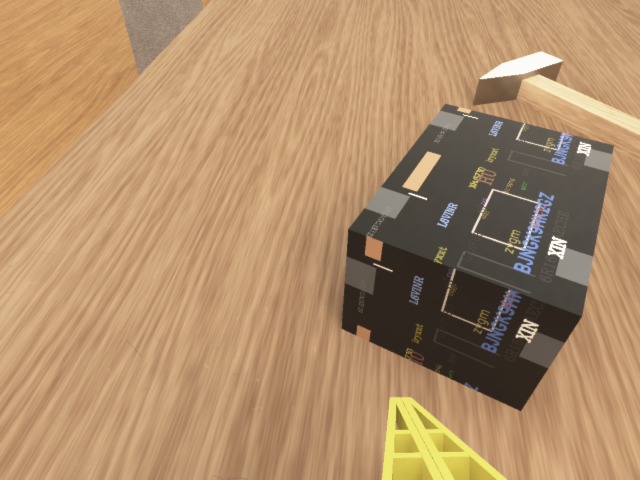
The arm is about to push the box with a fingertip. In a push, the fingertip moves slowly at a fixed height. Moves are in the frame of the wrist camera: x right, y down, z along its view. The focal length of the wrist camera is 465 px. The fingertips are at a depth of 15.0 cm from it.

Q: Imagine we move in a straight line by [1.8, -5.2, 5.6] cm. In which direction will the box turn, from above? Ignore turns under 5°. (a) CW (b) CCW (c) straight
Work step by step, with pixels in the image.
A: The push goes from [400, 406] to [419, 242].
In the image, it goes mostly up.
The center of mass is at [478, 236]. Projected to the push's height, it's at [489, 201].
The push's line passes left of the center of mass.
Pushing up, left of the center of mass, turns it clockwise.
Answer: a

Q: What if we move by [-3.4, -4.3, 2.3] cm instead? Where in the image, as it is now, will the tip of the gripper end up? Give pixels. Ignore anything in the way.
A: [299, 268]
